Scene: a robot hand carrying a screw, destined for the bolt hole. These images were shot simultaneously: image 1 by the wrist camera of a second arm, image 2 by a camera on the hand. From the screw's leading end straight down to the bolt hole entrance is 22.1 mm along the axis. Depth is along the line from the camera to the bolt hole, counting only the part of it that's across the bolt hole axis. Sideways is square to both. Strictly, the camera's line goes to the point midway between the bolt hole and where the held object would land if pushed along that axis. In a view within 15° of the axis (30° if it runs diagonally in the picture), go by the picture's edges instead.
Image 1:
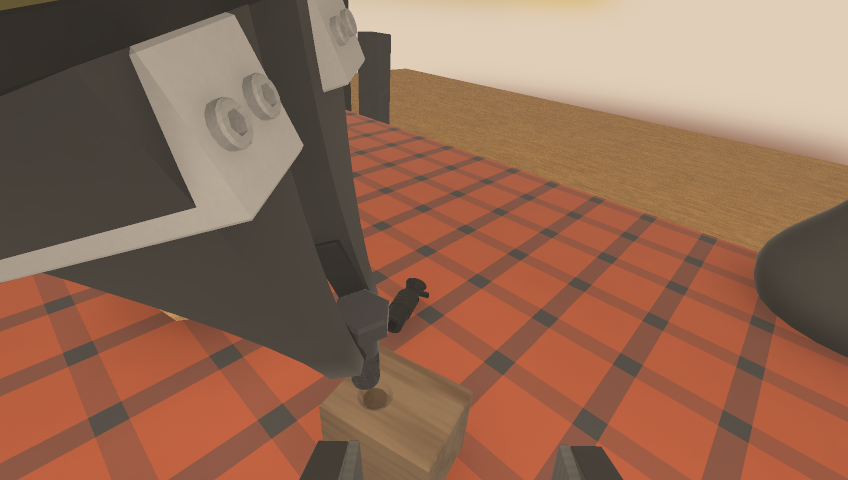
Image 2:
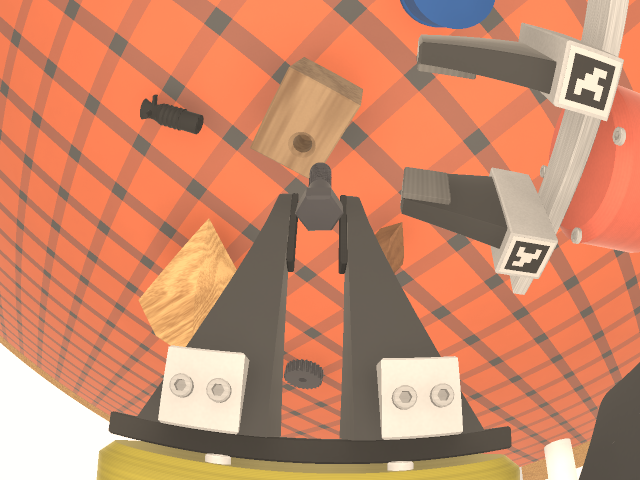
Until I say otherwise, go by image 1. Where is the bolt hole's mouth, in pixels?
(375, 395)
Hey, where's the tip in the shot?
(365, 378)
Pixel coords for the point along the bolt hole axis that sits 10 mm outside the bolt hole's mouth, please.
(375, 374)
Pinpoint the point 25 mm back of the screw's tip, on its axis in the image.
(362, 319)
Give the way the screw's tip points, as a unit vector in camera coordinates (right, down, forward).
[-0.06, 0.78, 0.62]
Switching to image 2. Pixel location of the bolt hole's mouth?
(301, 145)
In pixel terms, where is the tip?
(320, 171)
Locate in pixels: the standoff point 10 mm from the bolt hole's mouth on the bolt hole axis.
(297, 154)
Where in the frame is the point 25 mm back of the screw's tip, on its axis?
(319, 207)
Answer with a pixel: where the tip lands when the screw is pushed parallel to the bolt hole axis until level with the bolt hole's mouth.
(328, 149)
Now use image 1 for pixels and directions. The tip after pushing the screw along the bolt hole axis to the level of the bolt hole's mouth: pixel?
(366, 425)
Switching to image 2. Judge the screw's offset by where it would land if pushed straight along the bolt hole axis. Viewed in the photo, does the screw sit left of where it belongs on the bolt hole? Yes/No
No
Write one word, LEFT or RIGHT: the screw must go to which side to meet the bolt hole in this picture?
LEFT
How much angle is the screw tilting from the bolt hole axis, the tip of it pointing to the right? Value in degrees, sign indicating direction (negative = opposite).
-6.8
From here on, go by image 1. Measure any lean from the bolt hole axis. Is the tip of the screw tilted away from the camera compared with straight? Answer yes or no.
yes
